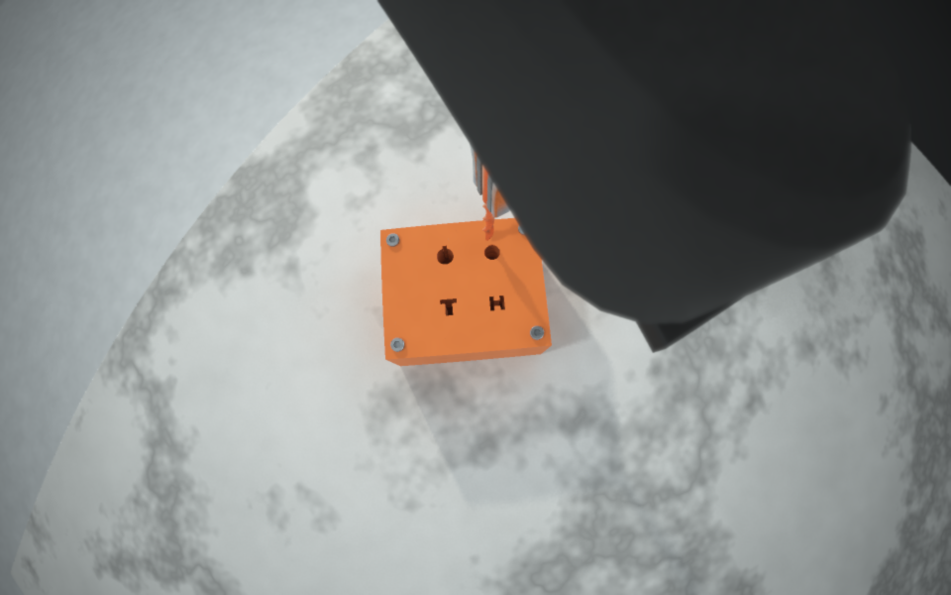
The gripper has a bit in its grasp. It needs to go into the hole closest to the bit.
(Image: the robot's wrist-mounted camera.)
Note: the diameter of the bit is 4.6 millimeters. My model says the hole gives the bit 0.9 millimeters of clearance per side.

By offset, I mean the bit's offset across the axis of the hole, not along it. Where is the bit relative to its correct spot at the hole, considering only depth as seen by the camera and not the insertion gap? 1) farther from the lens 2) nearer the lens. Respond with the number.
1
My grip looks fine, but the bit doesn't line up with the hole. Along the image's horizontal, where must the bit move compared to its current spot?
To the right of it.
